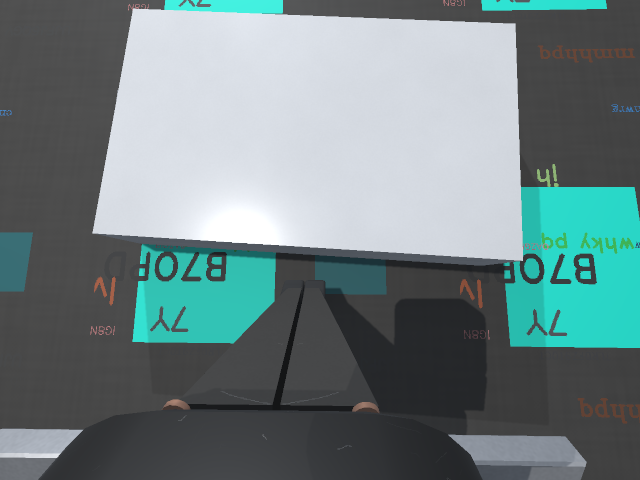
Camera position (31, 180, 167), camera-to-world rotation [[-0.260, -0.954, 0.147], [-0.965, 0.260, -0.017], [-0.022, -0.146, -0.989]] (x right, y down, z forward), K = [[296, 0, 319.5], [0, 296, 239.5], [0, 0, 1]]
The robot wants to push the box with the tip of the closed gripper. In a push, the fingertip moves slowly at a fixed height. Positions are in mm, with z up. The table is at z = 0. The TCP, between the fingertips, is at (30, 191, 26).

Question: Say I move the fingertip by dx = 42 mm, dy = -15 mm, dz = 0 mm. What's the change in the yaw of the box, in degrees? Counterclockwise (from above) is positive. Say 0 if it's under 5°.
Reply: 0
